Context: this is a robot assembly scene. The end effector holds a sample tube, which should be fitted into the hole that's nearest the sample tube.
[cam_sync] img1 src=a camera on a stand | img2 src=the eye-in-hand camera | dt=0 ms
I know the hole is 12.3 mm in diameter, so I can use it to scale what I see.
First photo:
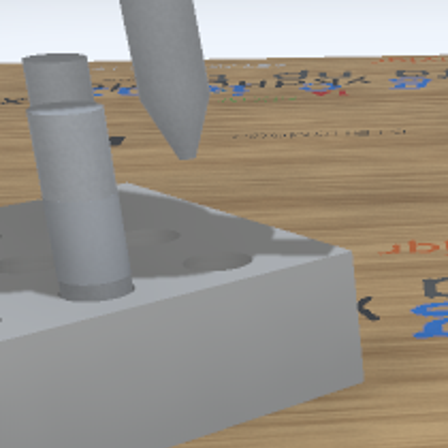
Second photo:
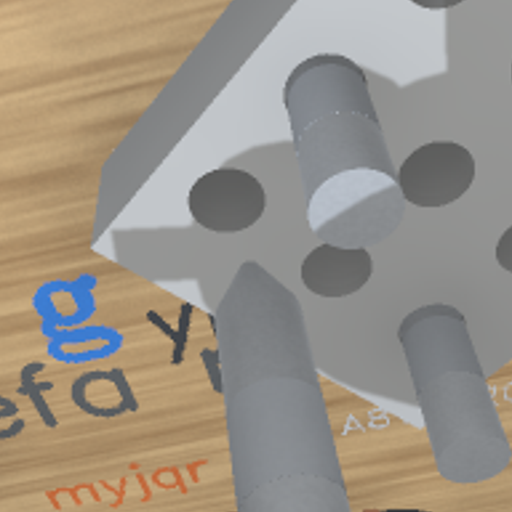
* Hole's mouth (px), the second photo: (226, 201)

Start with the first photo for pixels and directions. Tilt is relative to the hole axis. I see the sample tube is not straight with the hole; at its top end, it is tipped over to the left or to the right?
It is tipped to the left.

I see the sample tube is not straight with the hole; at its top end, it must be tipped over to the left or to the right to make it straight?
It must be tipped to the right.

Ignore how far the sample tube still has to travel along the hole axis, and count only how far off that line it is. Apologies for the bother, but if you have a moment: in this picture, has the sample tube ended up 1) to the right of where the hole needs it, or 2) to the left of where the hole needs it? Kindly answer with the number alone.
2

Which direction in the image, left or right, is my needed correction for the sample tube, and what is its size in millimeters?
Right, 3 mm
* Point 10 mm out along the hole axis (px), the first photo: (210, 207)
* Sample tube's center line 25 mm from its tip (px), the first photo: (158, 8)
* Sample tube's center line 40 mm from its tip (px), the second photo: (290, 496)
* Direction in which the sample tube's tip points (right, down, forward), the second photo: [-0.12, -0.63, 0.76]
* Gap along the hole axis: 19 mm
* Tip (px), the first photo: (187, 158)
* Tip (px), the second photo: (249, 269)
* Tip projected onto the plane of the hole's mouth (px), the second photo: (242, 195)
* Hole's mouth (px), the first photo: (217, 261)
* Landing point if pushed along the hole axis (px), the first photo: (202, 262)
